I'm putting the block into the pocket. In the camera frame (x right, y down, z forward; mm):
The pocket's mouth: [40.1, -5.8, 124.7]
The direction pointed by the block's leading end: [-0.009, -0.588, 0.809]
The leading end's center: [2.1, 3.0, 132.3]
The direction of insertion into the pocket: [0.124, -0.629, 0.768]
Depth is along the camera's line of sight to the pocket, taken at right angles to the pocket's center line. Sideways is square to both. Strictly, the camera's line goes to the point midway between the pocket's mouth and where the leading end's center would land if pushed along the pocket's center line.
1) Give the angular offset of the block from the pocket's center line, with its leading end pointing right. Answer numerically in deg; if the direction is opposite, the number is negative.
-8

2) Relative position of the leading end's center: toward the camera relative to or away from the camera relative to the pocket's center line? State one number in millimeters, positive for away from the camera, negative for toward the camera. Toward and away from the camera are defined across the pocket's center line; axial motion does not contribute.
+7.6

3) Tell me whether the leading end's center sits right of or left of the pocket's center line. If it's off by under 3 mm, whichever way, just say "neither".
Left

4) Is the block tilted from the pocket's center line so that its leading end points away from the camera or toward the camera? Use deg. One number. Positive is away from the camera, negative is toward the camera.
+2
